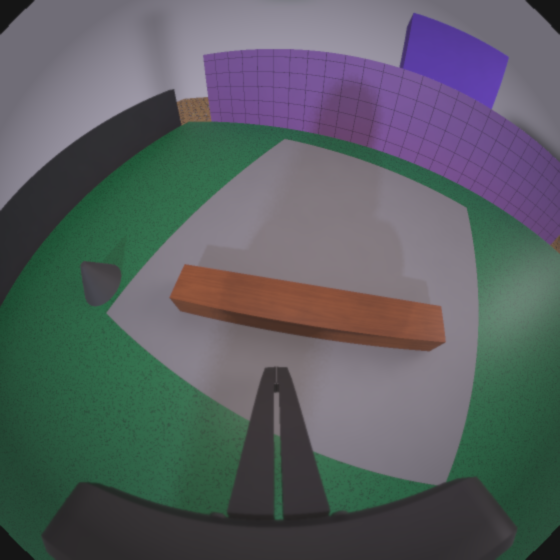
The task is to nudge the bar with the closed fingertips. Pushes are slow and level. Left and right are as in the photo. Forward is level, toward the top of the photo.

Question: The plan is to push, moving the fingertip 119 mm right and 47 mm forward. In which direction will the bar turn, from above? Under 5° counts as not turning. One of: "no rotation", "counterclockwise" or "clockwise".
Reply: counterclockwise
